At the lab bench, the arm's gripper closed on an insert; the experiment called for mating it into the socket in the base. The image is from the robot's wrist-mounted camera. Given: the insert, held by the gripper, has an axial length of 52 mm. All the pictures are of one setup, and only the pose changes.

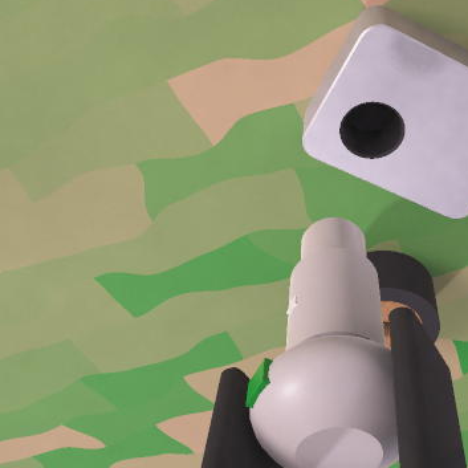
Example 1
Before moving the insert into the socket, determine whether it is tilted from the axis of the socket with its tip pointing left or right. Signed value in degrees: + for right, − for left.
-2
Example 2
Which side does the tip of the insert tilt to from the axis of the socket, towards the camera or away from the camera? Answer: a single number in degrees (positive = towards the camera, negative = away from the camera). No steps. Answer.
-2

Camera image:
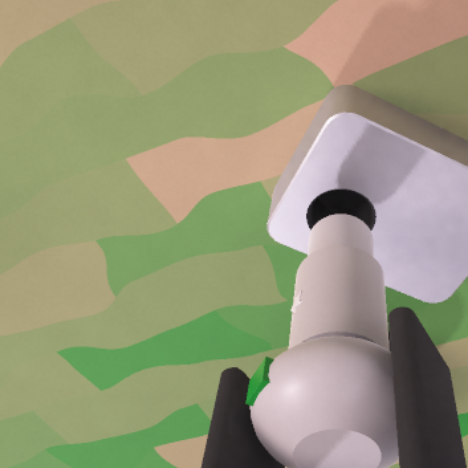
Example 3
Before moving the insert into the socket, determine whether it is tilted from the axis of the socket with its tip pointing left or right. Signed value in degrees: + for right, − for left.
0
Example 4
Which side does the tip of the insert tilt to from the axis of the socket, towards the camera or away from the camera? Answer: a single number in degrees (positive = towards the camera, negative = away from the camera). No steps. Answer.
0

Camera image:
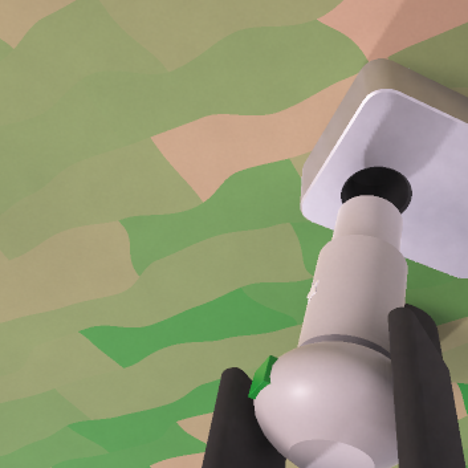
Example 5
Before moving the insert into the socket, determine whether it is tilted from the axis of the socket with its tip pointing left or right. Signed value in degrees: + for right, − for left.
10
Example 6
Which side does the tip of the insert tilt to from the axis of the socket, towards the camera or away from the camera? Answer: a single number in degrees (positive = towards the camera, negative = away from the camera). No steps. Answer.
5

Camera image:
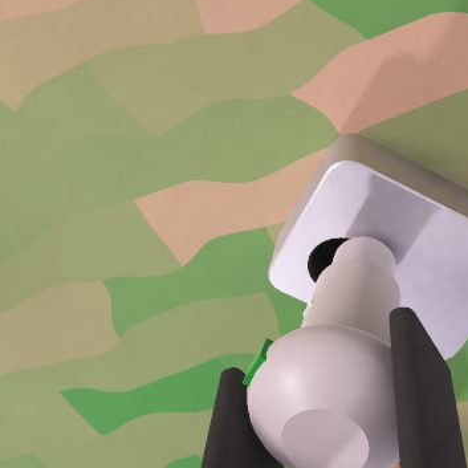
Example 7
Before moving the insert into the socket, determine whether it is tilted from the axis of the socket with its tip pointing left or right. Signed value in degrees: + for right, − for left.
5
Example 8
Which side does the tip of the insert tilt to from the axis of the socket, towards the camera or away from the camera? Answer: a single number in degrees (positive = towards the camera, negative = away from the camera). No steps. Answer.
-5

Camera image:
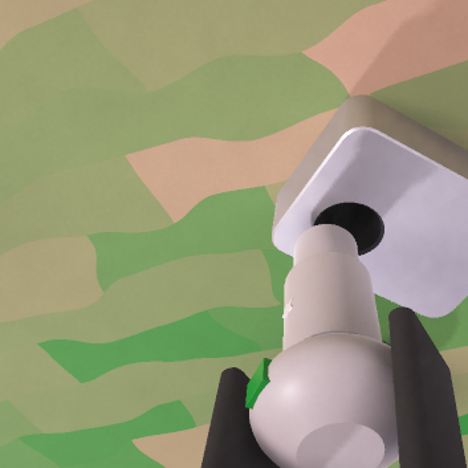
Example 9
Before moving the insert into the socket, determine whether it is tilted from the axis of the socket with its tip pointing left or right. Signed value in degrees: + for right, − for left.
-4
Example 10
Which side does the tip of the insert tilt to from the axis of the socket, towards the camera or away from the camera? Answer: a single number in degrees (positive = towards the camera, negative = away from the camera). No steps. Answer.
-6

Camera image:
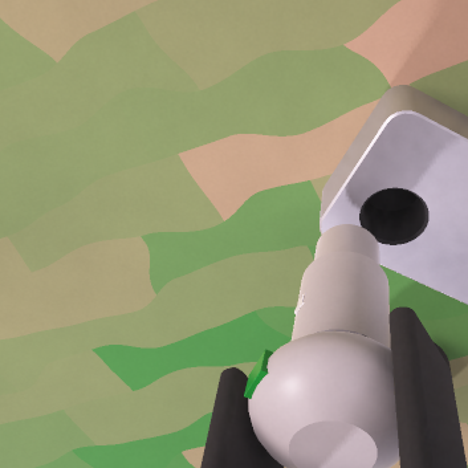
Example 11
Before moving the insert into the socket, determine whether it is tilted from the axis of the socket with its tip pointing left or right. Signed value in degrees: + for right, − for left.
1
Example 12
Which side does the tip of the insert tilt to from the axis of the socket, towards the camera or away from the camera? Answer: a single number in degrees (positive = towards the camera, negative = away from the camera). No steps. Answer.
-3

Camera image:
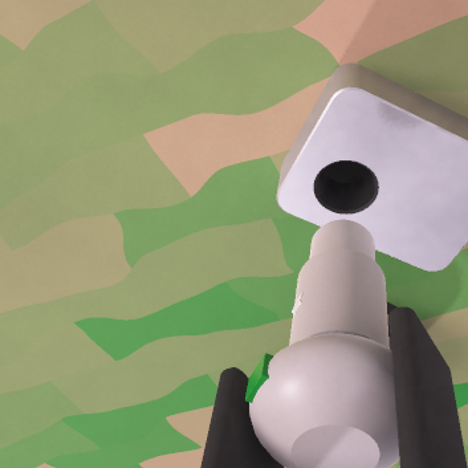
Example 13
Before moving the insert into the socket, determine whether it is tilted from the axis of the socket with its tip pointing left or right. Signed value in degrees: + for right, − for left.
1
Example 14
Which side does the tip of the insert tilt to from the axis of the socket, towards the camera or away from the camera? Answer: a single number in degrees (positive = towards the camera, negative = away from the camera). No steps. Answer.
-3

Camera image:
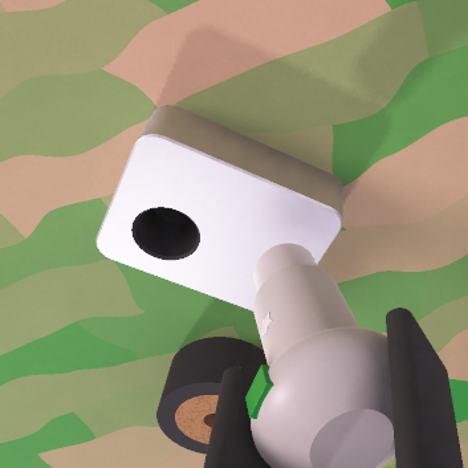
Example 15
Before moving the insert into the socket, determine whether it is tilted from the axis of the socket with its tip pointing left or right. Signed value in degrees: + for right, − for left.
-13
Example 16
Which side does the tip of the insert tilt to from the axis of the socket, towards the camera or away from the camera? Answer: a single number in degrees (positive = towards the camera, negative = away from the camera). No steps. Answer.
-15
